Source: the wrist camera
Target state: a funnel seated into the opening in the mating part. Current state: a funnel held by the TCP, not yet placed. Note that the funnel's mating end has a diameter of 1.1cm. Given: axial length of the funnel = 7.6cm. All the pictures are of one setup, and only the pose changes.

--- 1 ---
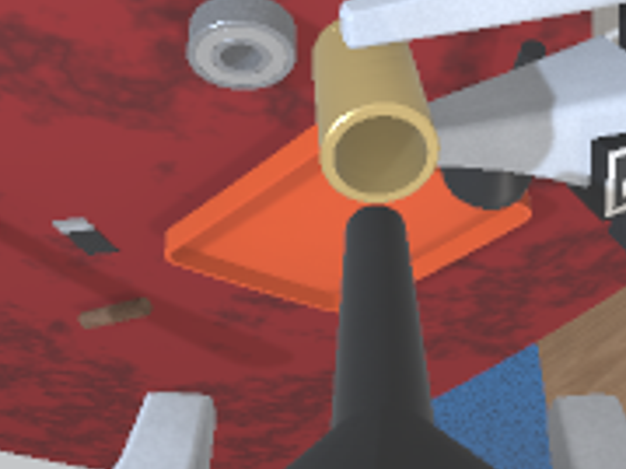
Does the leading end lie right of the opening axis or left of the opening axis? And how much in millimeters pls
Left, 3 mm
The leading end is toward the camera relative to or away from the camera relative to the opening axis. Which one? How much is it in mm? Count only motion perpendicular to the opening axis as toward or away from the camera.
Away, 5 mm
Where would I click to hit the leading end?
(375, 230)

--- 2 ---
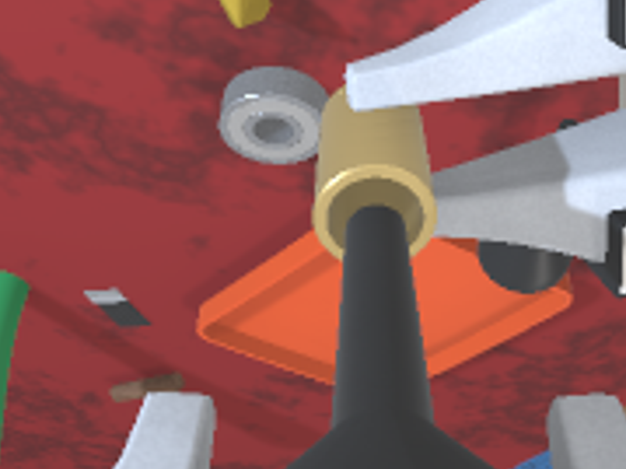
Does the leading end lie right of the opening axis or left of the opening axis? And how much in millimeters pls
0 mm
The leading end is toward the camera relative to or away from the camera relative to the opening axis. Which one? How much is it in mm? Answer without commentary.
0 mm
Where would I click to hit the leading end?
(375, 230)

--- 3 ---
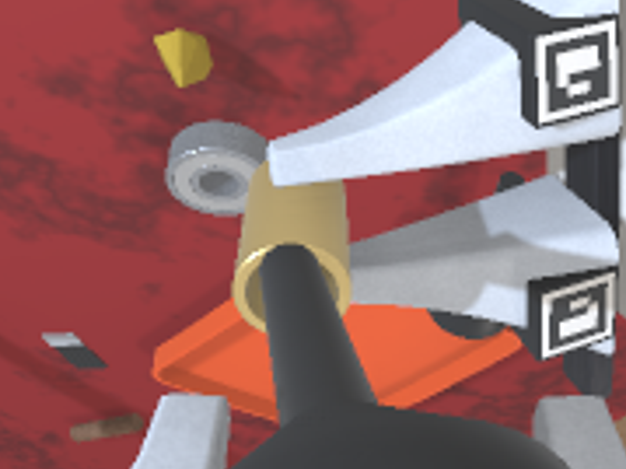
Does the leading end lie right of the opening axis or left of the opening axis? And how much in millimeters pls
Left, 1 mm
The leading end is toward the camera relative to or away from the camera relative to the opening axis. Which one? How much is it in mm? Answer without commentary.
Toward, 7 mm
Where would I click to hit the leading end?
(289, 269)

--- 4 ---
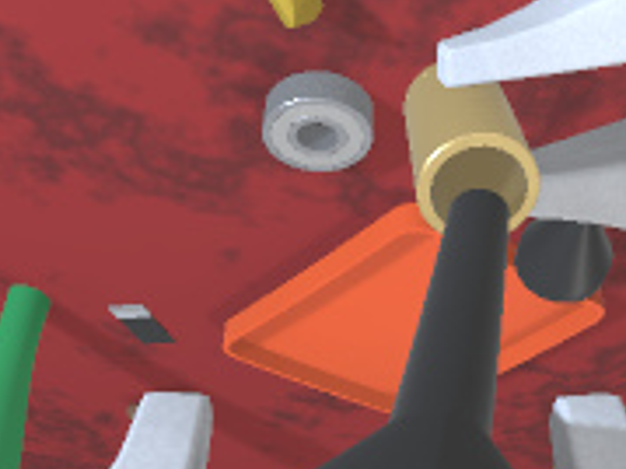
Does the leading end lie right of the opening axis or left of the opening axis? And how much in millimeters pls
Left, 1 mm
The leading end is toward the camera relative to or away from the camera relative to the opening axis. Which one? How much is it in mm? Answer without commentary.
Away, 2 mm
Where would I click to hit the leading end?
(479, 213)

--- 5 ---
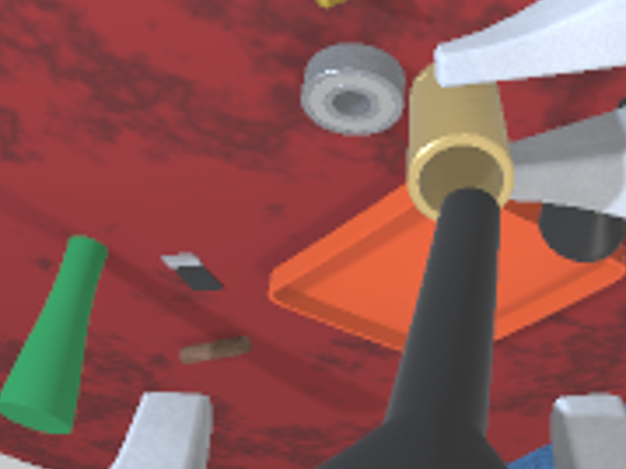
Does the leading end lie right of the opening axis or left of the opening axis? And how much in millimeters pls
Right, 1 mm
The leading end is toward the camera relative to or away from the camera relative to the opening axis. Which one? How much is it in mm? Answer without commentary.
Toward, 8 mm
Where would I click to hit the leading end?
(470, 212)

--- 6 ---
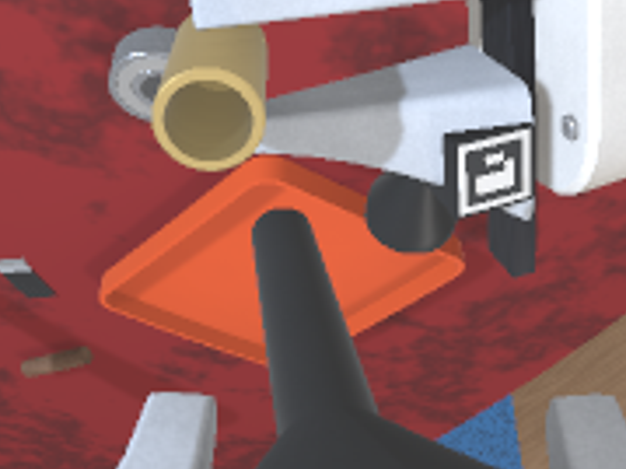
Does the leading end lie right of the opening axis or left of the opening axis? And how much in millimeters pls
Right, 12 mm
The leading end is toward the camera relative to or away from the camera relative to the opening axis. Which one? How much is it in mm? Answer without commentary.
Away, 8 mm
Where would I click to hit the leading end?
(281, 233)

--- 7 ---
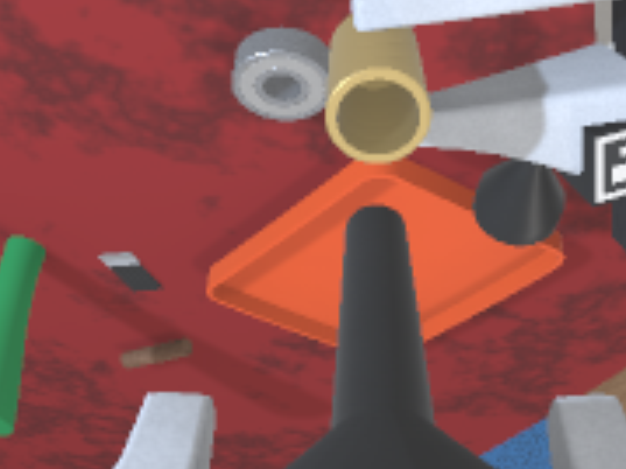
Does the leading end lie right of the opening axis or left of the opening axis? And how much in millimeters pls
Left, 1 mm
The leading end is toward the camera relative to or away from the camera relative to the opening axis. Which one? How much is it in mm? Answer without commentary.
Away, 5 mm
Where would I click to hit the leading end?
(375, 230)

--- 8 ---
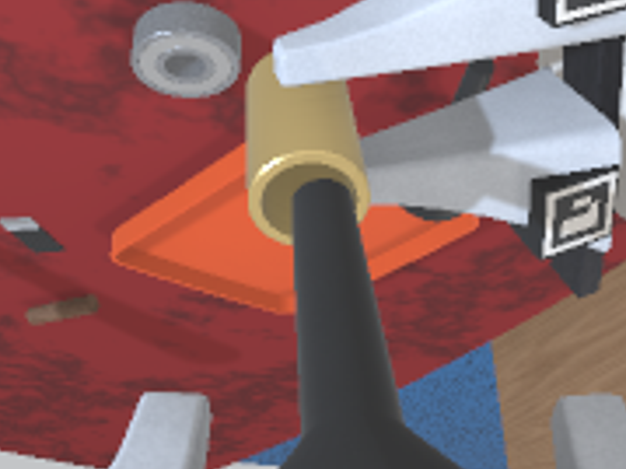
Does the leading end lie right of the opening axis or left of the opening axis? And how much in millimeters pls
Right, 2 mm
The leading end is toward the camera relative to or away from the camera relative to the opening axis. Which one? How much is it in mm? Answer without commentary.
Toward, 4 mm
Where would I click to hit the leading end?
(322, 203)
